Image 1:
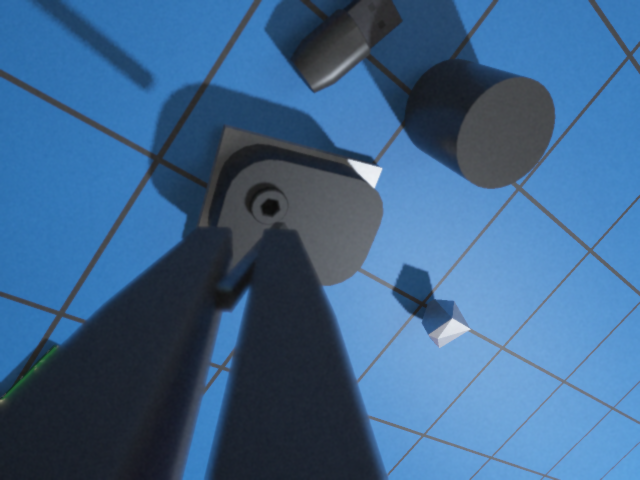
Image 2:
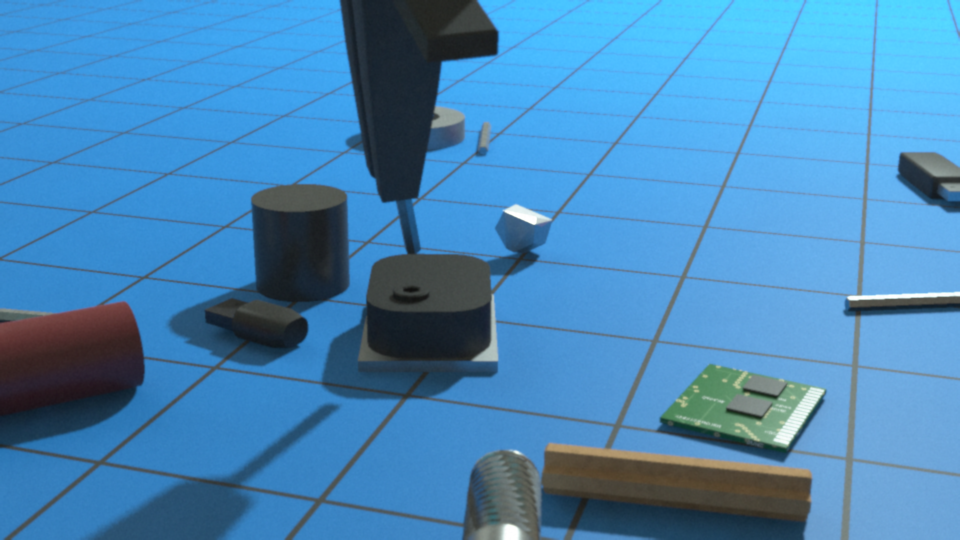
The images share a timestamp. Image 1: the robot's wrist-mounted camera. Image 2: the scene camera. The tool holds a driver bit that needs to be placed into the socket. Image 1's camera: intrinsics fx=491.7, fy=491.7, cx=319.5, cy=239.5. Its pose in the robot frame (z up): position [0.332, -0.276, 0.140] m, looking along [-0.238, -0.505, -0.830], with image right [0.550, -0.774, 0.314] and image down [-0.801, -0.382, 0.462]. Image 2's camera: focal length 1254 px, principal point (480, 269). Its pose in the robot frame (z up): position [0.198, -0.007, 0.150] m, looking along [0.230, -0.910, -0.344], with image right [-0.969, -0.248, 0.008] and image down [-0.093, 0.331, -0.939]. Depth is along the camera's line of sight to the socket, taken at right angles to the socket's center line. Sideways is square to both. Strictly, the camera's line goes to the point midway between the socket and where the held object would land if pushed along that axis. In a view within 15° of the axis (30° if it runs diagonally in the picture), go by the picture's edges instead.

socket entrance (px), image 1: (270, 207)
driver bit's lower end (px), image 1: (280, 229)
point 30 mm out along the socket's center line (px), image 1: (301, 262)
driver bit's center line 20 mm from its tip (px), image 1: (263, 250)
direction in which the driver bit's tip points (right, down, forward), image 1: [0.10, -0.24, 0.96]
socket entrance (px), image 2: (411, 289)
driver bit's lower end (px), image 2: (413, 249)
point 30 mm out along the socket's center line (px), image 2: (409, 189)
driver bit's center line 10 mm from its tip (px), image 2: (408, 225)
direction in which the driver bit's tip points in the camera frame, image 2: [0.09, 0.67, 0.74]
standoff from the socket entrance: 12 mm
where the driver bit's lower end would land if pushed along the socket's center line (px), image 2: (413, 289)
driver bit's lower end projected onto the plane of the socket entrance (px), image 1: (269, 210)

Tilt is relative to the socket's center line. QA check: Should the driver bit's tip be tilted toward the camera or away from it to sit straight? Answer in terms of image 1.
The tip should be tilted 24° toward the camera.

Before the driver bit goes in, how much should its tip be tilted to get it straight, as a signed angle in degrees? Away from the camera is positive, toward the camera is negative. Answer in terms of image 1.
-24°

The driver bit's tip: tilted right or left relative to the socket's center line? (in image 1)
right

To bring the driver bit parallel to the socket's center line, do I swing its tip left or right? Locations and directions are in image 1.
left

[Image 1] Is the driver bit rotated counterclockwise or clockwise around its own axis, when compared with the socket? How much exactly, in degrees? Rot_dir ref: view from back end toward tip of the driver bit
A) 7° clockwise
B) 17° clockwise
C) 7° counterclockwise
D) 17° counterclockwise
D

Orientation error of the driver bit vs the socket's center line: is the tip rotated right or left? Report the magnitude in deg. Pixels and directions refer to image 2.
7° right

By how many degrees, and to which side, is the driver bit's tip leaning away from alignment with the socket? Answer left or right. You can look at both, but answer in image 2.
7 degrees, right

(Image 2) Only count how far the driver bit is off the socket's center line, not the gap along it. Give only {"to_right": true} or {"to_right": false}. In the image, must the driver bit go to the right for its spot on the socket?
{"to_right": false}
